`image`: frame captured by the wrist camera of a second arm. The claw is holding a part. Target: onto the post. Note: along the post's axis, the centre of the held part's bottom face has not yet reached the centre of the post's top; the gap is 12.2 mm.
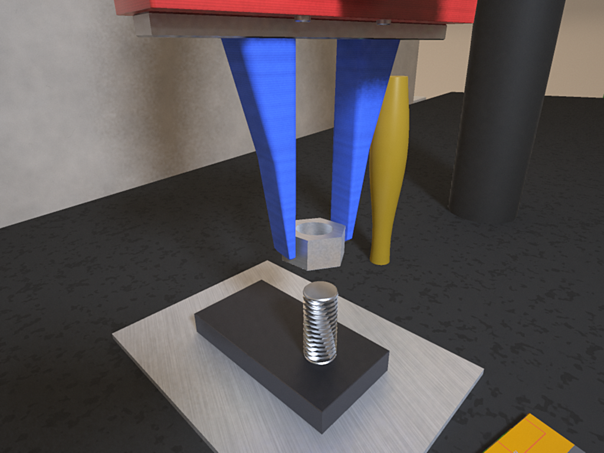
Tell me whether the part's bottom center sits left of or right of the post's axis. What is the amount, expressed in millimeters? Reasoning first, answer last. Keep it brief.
Bottom at (313, 256), post at (320, 290)
Gap along the axis ≈ 12.2 mm
Pushed straight on, it lands at (313, 279)
Its miss has a component of 6.9 px left
Scale that way ≈ 2.21 px/mm
Offset = 6.9 / 2.21 = 3.1 mm
Answer: Left, 3.1 mm

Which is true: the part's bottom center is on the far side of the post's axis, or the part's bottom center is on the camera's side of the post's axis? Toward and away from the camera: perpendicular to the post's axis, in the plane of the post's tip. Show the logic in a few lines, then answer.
Bottom at (313, 256), post at (320, 290)
Gap along the axis ≈ 12.2 mm
Pushed straight on, it lands at (313, 279)
Its miss has a component of 10.0 px away from the camera
Scale that way ≈ 1.2 px/mm
Offset = 10.0 / 1.2 = 8.3 mm
Answer: Far side

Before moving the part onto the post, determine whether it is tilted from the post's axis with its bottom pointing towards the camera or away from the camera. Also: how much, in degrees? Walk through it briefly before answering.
If it were straight, the part would be seen about 62° from end-on
It's seen about 66° from end-on
Its tail end leans 66 - 62 = 4° away from the camera, so its bottom points towards the camera
Answer: Towards, 4 degrees
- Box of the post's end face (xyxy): [304, 281, 336, 299]
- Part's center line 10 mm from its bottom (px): (314, 236)
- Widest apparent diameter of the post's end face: 33 px
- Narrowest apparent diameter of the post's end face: 18 px
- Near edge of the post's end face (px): (320, 299)
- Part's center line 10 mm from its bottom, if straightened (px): (313, 236)
